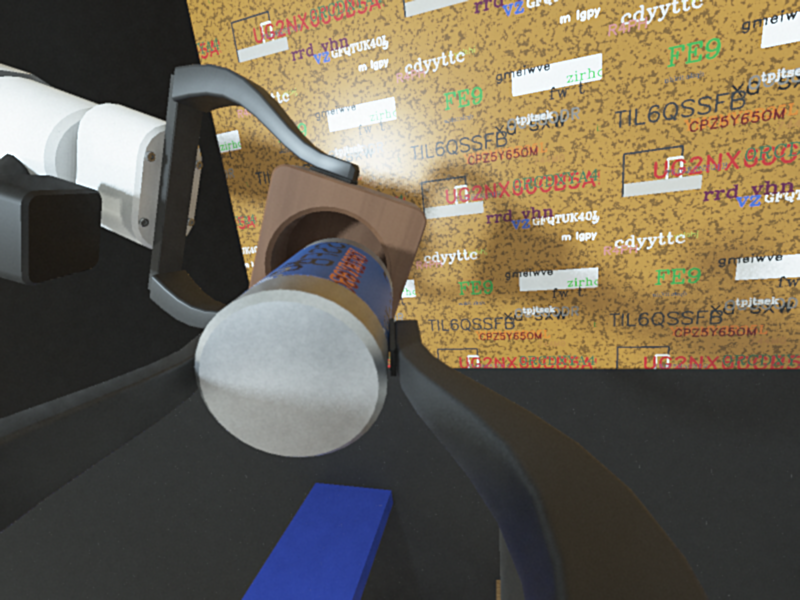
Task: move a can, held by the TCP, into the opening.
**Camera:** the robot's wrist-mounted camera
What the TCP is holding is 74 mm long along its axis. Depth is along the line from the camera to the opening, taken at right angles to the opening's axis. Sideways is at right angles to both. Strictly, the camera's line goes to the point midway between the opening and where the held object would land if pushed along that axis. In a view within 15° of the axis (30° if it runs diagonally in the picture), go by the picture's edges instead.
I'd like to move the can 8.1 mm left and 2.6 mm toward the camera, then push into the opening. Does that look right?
Yes. It's already straight, so go ahead.
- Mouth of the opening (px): (328, 271)
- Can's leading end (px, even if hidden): (339, 290)
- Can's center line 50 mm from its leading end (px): (313, 340)
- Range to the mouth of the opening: 16.5 cm
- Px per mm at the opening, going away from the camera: 2.1
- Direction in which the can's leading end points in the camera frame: [0.00, -0.33, 0.95]
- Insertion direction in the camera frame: [-0.03, -0.33, 0.94]
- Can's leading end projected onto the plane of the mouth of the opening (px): (342, 284)
